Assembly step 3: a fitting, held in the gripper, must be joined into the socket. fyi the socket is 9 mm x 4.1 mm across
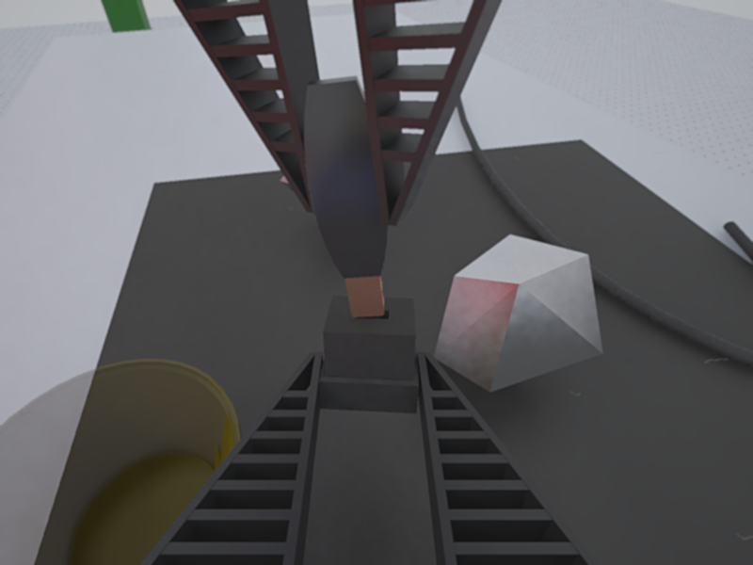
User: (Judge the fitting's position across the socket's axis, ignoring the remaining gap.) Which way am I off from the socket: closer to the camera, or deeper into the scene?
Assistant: Closer to the camera.
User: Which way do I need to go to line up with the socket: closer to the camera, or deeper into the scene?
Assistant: Deeper into the scene.
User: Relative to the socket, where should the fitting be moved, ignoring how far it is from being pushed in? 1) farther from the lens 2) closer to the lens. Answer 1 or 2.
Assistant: 1
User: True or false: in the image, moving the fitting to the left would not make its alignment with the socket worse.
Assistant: False
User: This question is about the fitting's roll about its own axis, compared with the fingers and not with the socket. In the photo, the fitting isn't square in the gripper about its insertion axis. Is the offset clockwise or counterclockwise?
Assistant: Counterclockwise
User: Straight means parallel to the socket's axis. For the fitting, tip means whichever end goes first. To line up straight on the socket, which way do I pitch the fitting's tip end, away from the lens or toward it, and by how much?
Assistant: Toward the lens, 10°
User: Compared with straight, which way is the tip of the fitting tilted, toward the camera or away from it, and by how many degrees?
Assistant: Away from the camera, 10°
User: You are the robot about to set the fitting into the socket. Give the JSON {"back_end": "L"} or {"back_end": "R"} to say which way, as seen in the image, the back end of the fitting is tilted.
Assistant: {"back_end": "L"}
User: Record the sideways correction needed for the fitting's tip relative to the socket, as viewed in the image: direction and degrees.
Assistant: Left, 7°
